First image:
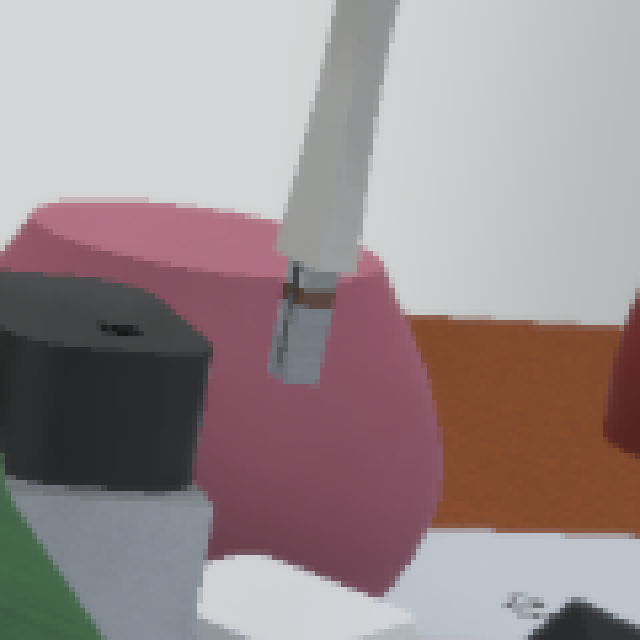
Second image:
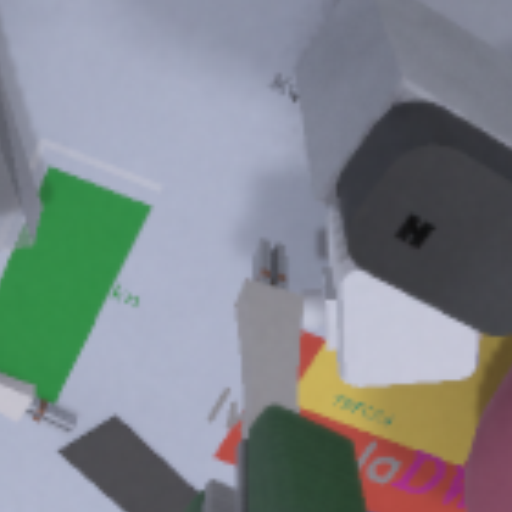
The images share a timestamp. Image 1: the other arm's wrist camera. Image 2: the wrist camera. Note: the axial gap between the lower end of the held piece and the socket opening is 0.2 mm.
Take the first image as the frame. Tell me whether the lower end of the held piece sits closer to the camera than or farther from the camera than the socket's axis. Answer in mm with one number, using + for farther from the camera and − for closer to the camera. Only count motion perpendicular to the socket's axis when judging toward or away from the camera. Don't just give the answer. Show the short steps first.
The first image: tip at [291, 379], socket at [120, 329]
The second image: tip at [269, 251], socket at [414, 231]
Let g be the gap along the axis, d the offset away from the first image's camera, and s the offset to the right in the first image
s ≈ 20.0 mm
In the first image it looks -2.7 mm out along the axis: 0.98 g + 0.22 d - 0.01 s = -2.7
In the second image it looks -3.2 mm out along the axis: 0.53 g + 0.79 d + 0.32 s = -3.2
Solving: g = 0.2 mm, d = -12.3 mm
Answer: -12.3

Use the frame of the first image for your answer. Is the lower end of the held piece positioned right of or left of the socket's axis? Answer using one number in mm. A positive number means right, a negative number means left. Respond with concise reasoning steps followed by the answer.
Tip at [291, 379], socket at [120, 329]
Gap along the axis ≈ 0.2 mm
Pushed straight in, it lands at [291, 381]
Its miss has a component of 176.2 px right
Scale that way ≈ 8.79 px/mm
Offset = 176.2 / 8.79 = 20.0 mm
Answer: 20.0

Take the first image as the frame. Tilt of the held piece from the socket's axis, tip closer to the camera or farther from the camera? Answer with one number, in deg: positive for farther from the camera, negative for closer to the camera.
1

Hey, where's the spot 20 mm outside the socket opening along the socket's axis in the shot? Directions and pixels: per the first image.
[144, 165]

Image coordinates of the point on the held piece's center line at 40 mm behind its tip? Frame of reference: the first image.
[361, 28]

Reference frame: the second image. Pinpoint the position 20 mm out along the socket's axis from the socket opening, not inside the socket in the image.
[434, 301]

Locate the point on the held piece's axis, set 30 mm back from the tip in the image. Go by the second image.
[270, 366]

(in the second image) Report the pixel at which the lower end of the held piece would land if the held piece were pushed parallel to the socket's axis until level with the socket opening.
[268, 250]

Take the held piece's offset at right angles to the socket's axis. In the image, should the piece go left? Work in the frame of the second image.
No
